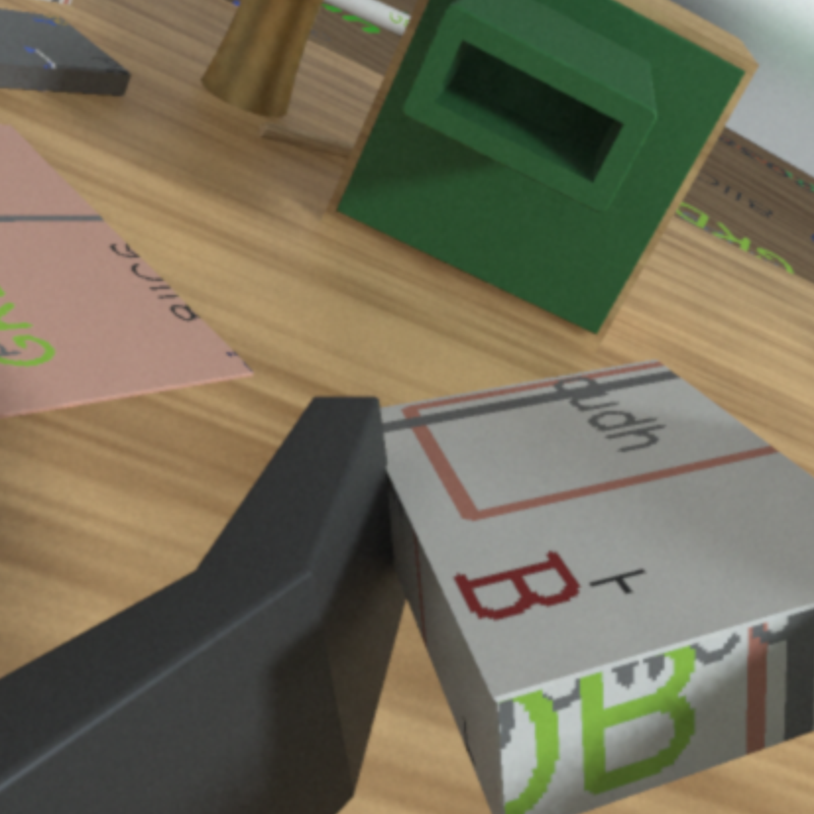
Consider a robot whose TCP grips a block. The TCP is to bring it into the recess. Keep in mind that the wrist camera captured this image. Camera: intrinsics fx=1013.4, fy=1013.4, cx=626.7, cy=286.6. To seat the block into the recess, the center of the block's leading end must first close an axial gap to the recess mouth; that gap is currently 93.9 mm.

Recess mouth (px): (529, 113)
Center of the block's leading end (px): (518, 429)
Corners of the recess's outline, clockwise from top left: (462, 39), (624, 123), (592, 183), (433, 102)
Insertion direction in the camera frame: [0.00, -0.37, 0.93]
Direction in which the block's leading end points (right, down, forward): [-0.40, -0.26, 0.88]
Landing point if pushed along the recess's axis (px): (569, 166)
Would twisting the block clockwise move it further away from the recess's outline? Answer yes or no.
No
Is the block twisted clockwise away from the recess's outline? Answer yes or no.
No
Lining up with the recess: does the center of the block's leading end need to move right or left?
Left
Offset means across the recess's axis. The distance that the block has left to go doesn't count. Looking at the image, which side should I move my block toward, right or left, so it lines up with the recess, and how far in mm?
Left, 6.8 mm
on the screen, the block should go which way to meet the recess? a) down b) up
b
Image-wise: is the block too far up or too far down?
Too far down
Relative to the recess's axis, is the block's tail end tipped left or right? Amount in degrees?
Right, 23°
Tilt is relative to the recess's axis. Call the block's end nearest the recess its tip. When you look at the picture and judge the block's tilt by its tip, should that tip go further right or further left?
The tip should go further right.
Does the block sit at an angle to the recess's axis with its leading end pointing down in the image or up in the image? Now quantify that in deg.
Down, 5°
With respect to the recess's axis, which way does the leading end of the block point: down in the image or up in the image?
Down
